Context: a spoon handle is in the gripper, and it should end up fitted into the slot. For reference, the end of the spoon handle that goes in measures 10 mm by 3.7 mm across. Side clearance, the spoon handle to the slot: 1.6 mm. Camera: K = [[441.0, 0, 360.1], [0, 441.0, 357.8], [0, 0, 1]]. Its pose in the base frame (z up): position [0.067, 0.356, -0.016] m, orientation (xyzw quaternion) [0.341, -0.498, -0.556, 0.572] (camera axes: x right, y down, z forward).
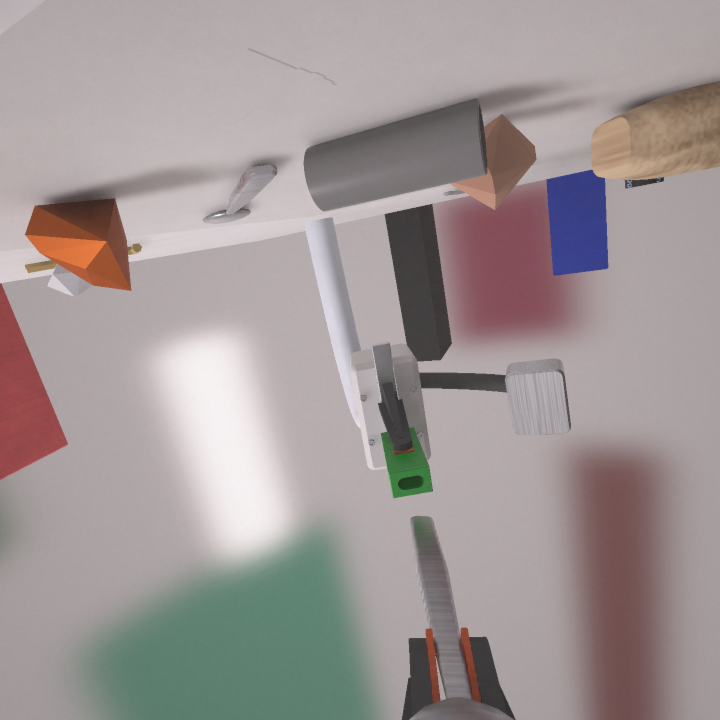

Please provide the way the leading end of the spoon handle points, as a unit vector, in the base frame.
[-0.93, 0.10, 0.35]
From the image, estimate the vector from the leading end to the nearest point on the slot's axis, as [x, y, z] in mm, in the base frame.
[-0.1, 0.0, -1.7]
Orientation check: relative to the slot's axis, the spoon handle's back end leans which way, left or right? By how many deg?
Left, 1.2°
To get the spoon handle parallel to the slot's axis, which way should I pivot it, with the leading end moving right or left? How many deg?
Left, 1.2°
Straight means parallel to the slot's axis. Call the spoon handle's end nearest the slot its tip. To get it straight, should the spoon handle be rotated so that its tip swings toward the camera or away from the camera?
Toward the camera
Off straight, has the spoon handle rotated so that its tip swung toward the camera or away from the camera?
Away from the camera
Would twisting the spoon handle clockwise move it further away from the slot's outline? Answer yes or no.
Yes
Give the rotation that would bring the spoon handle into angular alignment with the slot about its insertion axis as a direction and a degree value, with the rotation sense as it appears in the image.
anticlockwise 8.8 deg
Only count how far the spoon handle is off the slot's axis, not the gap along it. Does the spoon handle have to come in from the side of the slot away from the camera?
Yes
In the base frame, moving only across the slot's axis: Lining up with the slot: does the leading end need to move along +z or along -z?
-z
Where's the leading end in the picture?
(420, 518)
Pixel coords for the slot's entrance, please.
(411, 482)
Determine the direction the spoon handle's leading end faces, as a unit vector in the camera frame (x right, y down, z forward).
[0.08, 0.07, 0.99]
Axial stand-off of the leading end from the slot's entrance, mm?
28 mm
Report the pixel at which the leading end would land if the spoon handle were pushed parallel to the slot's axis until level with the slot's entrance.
(411, 485)
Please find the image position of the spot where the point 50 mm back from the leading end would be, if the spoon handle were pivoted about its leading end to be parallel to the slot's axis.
(446, 606)
